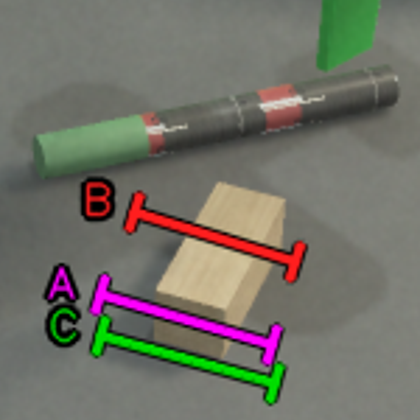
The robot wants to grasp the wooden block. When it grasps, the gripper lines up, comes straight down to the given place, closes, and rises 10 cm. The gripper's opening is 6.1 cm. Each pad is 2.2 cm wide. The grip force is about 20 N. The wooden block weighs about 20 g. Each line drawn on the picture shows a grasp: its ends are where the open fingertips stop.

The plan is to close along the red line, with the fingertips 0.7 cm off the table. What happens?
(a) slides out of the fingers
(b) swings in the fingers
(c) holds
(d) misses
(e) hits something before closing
c
